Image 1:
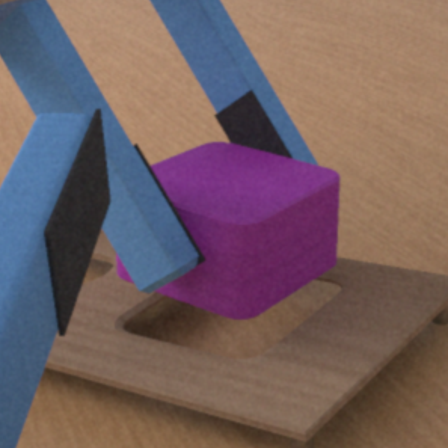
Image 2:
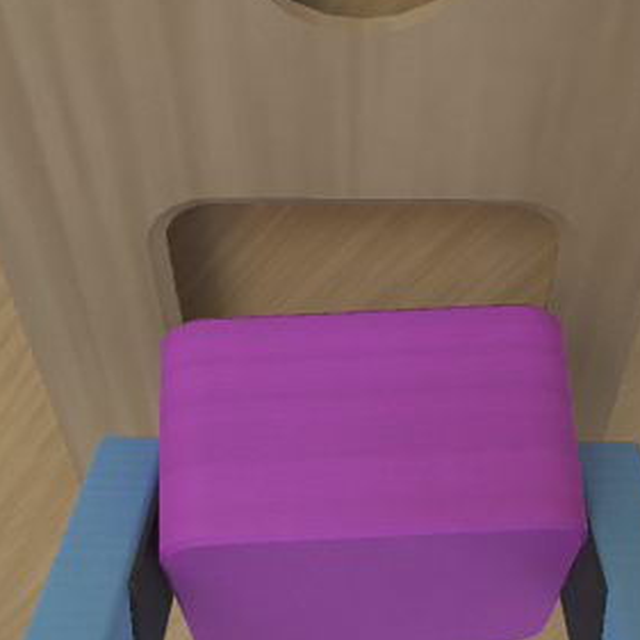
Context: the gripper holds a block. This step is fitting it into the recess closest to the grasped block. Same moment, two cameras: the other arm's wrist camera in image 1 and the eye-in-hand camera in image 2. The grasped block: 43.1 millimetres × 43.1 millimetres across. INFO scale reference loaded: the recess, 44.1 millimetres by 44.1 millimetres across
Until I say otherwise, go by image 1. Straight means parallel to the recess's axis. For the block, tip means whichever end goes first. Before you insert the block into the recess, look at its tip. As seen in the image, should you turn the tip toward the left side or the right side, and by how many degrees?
The right side, 8.0 degrees

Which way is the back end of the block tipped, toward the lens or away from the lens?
Toward the lens
